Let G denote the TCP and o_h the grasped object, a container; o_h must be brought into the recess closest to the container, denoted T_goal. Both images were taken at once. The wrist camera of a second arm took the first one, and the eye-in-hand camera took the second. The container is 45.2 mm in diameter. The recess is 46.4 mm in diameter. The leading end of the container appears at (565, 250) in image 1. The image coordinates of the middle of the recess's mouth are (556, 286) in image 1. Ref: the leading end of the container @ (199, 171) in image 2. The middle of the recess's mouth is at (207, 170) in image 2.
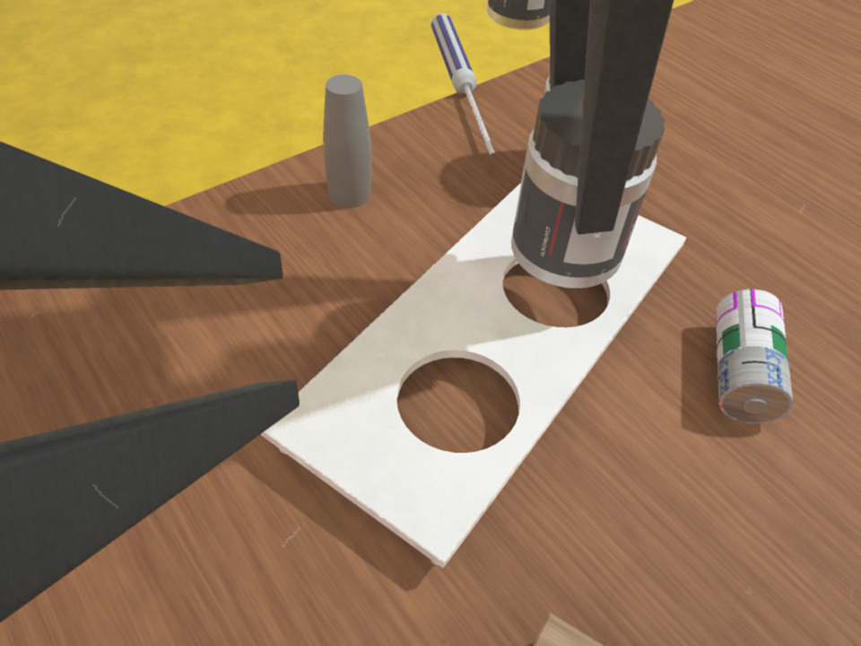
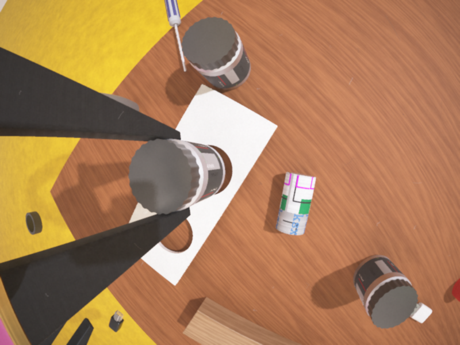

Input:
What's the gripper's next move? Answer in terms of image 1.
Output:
It's lined up and straight, so guide it straight in.
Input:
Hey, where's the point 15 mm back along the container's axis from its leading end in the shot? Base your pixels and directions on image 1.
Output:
(572, 222)
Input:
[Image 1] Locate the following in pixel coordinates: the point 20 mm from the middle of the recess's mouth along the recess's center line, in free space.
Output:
(565, 252)
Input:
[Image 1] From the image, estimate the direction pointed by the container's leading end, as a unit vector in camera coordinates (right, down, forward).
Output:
[-0.05, 0.64, 0.76]
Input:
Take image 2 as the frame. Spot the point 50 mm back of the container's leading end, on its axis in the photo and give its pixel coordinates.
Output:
(169, 175)
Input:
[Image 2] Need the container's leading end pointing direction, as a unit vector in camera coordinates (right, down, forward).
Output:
[0.24, -0.05, 0.97]
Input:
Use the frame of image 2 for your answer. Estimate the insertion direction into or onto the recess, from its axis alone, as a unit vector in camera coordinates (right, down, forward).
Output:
[0.24, -0.05, 0.97]
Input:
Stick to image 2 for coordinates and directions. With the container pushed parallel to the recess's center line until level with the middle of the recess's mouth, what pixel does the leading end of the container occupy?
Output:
(207, 170)
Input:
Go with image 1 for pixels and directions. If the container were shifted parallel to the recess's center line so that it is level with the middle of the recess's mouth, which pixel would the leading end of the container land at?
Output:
(556, 286)
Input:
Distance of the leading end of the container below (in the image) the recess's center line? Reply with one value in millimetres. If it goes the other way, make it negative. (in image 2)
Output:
+0.2
